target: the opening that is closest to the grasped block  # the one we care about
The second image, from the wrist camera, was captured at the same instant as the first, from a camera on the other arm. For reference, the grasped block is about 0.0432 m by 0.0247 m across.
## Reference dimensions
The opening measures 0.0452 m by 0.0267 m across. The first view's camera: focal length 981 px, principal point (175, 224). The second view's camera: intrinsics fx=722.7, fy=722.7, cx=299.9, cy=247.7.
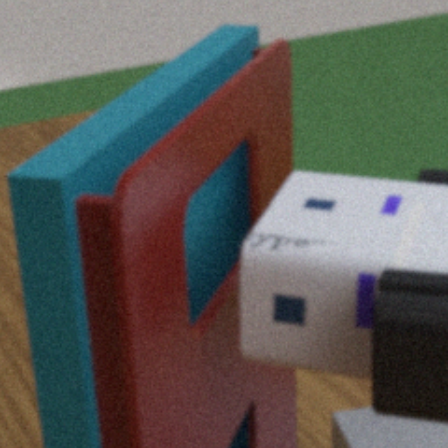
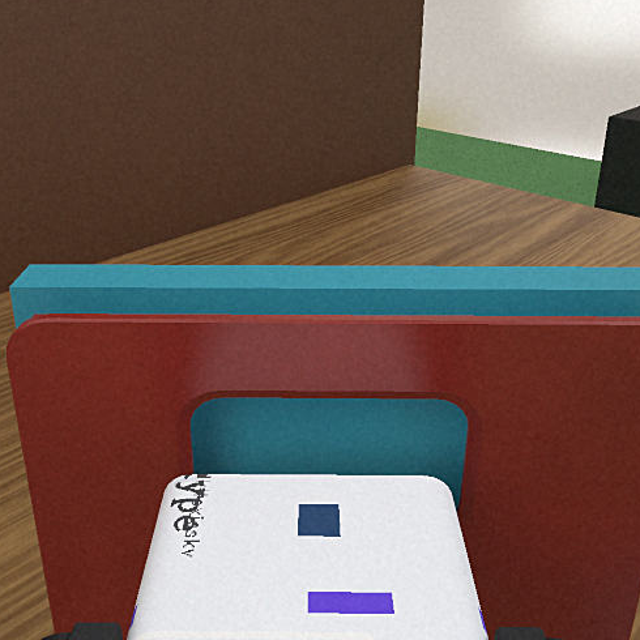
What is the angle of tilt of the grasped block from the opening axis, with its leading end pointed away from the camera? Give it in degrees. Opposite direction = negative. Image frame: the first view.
-1

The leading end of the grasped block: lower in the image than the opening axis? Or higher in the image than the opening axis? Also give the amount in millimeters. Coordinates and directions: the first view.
5.5 mm lower

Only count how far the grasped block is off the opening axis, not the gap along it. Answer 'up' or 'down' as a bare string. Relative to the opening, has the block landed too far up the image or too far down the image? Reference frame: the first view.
down

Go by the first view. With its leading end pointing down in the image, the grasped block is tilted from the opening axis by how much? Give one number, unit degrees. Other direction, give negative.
-2

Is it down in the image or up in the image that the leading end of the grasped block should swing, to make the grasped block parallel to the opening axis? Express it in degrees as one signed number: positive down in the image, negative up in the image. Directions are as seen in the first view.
2

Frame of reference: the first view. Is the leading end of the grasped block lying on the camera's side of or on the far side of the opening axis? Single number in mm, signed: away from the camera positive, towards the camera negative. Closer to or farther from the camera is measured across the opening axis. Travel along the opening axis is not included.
-1.1

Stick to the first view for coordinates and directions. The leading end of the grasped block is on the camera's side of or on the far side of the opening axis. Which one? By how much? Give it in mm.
1.1 mm to the camera's side

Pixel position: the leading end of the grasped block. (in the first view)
(268, 259)

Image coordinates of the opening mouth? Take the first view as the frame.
(227, 228)

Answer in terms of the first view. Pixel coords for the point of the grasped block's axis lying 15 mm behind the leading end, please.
(343, 269)

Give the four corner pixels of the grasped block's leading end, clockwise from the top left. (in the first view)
(294, 169), (292, 267), (238, 363), (238, 249)

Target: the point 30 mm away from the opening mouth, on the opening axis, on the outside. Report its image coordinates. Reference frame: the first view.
(376, 241)

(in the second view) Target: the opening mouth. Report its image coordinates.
(328, 470)

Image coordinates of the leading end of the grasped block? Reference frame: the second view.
(307, 534)

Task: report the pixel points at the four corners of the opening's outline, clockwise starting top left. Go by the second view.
(186, 400), (473, 402), (459, 534), (195, 532)

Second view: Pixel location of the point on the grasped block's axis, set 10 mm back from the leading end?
(307, 588)

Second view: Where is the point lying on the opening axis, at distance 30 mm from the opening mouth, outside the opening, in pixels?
(333, 627)

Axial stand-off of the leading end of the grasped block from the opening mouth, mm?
9.4 mm

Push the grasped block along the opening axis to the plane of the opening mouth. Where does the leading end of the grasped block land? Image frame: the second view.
(307, 492)

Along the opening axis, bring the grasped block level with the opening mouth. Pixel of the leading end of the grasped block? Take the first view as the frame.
(223, 255)
